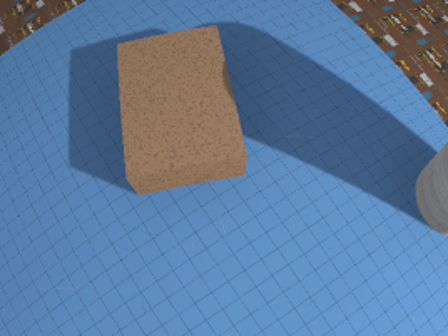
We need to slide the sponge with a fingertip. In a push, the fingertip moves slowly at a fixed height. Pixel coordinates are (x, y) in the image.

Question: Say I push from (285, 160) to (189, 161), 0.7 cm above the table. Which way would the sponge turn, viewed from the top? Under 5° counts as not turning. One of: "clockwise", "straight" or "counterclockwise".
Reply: clockwise

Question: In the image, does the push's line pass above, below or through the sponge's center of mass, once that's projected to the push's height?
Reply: Below it

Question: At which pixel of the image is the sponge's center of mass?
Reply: (177, 103)

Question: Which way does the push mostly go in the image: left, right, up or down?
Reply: left
